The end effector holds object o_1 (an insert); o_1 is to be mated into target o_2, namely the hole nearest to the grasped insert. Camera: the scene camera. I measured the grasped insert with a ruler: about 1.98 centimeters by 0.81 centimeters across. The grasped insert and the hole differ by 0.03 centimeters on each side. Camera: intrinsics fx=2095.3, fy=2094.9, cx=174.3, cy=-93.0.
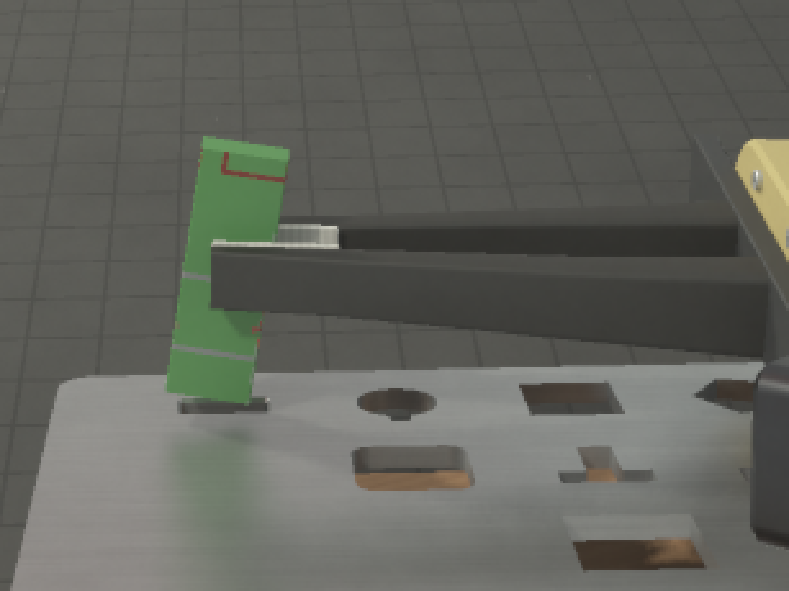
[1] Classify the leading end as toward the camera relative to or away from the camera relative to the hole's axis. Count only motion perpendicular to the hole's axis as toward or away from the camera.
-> toward
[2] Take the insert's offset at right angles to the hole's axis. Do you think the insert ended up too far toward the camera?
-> Yes
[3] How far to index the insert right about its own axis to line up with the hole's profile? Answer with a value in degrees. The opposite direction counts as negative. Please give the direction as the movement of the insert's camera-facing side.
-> 1
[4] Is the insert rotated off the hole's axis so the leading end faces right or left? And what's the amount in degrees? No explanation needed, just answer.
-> left, 10 degrees
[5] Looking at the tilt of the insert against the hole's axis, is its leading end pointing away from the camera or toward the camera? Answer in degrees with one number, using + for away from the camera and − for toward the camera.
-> 7
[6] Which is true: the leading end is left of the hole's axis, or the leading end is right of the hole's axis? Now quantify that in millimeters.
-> left, 3.6 mm
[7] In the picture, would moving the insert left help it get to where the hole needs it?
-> No
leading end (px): [208, 390]
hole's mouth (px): [223, 405]
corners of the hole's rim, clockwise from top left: [181, 400], [266, 398], [267, 411], [180, 412]
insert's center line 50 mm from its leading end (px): [239, 190]
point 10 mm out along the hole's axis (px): [222, 364]
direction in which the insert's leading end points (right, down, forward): [-0.14, 0.96, 0.23]
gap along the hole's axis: 5.6 mm
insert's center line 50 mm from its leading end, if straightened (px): [202, 180]
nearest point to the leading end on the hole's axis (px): [223, 382]
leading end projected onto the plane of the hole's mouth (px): [208, 413]
